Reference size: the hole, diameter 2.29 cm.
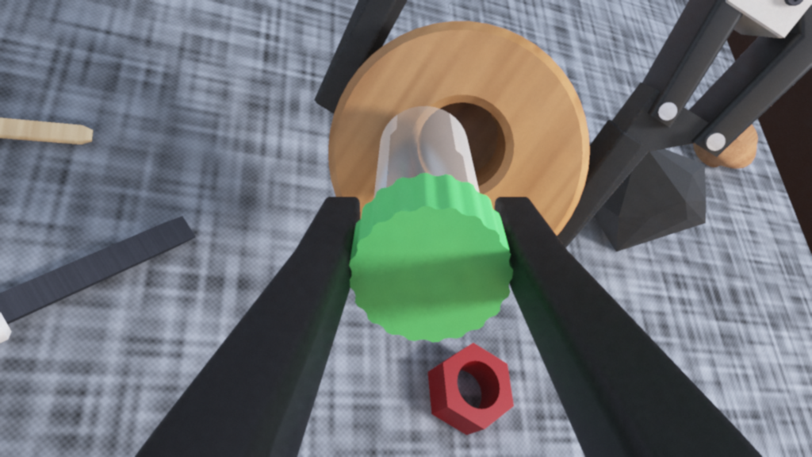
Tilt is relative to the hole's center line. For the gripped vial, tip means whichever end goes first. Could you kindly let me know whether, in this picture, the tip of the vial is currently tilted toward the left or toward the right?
The tip is tilted toward the left.

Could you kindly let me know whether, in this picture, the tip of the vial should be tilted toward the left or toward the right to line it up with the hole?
The tip should be tilted toward the right.

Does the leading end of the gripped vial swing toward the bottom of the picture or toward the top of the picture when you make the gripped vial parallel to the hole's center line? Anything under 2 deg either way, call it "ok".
down

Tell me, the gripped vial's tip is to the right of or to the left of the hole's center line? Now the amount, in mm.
10 mm left

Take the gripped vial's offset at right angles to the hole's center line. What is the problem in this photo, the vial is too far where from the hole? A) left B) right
A

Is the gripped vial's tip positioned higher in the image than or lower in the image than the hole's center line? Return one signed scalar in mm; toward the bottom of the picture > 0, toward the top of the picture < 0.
-1
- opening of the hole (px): [461, 148]
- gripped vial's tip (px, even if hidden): [423, 147]
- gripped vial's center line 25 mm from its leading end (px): [426, 191]
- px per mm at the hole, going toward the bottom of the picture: 3.9

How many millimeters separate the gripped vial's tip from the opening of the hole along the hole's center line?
Unclear from nearly end-on: roughly 0 to 7 mm. A side view would settle it.
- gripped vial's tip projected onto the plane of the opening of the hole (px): [424, 145]
